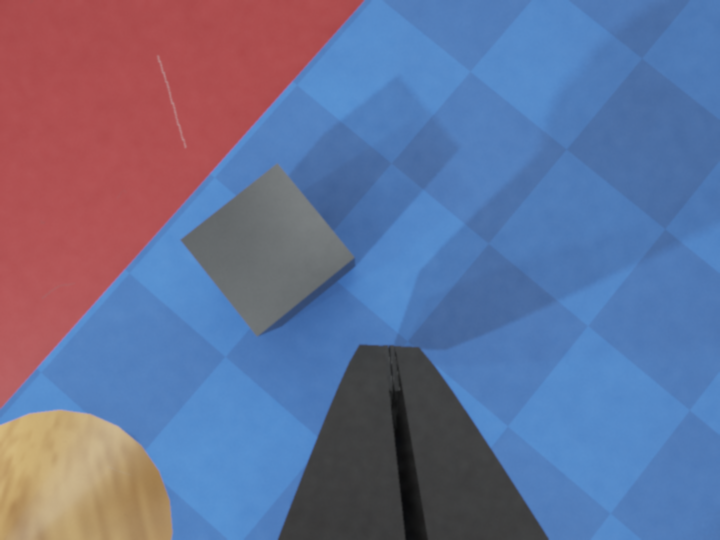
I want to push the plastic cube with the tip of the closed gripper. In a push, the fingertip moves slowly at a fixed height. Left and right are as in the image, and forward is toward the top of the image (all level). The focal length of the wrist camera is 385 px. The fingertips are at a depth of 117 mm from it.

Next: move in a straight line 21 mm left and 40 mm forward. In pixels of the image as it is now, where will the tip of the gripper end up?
(319, 238)

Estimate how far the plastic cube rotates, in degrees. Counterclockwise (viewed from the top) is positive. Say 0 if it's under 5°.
40

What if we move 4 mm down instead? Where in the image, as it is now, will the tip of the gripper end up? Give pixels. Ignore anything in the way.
(385, 367)

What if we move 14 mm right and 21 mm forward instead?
(430, 300)

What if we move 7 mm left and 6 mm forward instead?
(364, 349)
